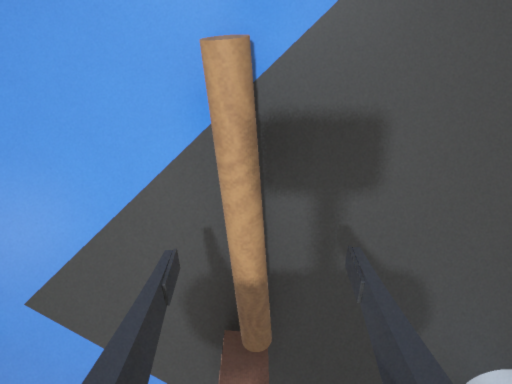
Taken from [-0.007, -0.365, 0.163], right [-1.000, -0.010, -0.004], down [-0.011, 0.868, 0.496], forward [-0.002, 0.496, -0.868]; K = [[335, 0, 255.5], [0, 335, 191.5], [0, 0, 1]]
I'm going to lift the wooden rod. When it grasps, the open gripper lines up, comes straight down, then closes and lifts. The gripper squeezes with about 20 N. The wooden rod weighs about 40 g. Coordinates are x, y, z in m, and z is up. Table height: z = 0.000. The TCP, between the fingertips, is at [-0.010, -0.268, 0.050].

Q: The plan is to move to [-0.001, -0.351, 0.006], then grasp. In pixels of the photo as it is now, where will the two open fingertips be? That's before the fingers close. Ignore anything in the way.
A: [158, 39] and [328, 35]

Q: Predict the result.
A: It's held firmly, and lifts cleanly.

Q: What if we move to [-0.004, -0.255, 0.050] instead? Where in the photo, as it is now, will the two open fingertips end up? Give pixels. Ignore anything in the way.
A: [167, 279] and [328, 276]

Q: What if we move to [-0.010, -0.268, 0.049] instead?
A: [179, 256] and [345, 253]

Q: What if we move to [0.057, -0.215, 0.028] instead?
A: [80, 301] and [207, 299]

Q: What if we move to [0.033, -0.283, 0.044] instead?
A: [77, 220] and [246, 217]

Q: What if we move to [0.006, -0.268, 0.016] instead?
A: [161, 215] and [300, 212]

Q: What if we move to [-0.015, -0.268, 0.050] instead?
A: [189, 258] and [356, 255]
